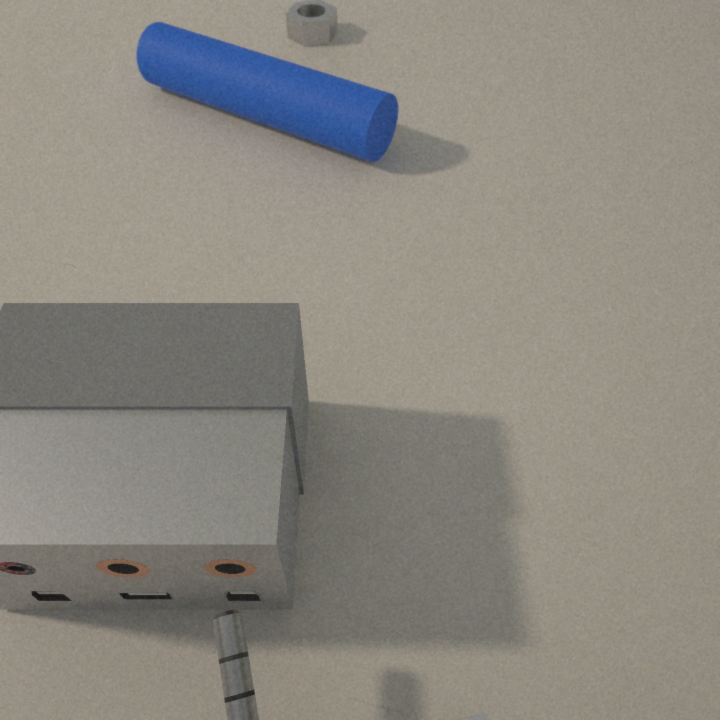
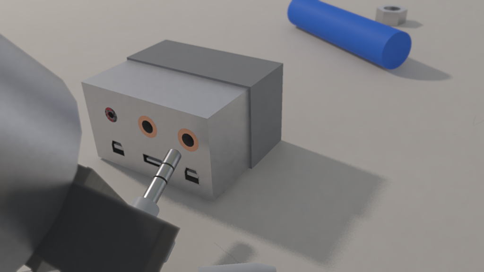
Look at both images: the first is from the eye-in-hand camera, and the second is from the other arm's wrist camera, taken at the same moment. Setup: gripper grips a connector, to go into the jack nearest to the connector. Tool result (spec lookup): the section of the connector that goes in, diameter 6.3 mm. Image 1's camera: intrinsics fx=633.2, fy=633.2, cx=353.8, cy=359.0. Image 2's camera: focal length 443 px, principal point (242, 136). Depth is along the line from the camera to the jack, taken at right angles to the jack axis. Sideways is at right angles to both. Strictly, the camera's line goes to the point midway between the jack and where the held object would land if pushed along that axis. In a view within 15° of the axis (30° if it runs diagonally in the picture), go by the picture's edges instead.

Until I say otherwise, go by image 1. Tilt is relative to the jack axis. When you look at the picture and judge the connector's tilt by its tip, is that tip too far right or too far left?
The tip is too far left.
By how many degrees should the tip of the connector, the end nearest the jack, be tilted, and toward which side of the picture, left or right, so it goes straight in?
16° to the right
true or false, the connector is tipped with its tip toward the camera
true
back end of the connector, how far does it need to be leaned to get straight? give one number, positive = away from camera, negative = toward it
-10°
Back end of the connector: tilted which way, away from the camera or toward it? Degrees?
Away from the camera, 10°
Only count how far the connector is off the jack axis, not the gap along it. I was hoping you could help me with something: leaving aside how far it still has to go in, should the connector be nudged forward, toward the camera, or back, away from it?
forward
